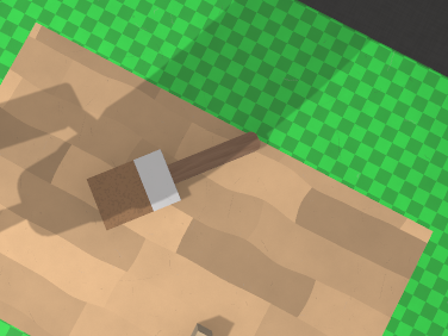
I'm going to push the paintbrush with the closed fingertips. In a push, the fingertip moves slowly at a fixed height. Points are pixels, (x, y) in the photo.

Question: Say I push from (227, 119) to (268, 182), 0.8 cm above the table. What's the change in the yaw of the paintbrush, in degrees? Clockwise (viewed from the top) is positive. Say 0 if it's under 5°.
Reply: 26
